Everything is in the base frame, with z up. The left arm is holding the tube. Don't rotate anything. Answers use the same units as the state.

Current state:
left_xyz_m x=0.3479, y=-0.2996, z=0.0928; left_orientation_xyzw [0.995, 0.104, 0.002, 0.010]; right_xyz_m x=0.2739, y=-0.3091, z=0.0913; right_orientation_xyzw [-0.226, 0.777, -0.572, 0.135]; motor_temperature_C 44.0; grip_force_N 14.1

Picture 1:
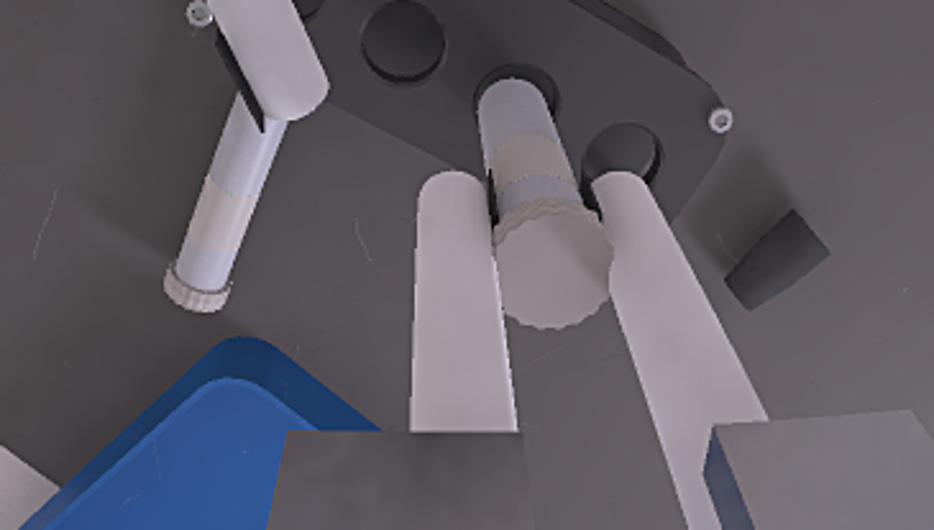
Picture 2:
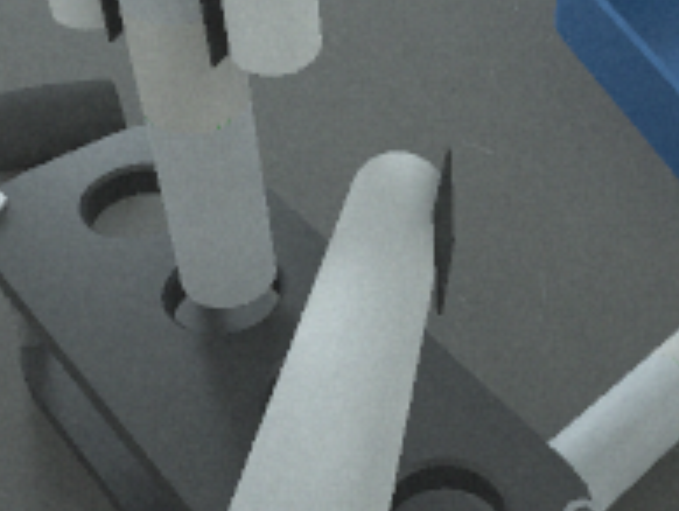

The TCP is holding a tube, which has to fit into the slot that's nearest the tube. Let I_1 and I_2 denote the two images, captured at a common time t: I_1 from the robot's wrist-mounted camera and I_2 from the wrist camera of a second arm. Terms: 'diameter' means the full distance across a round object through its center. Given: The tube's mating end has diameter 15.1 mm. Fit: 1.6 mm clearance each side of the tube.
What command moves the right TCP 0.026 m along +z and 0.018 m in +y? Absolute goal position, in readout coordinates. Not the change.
x=0.2739, y=-0.2911, z=0.1173
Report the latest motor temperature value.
44.0 C
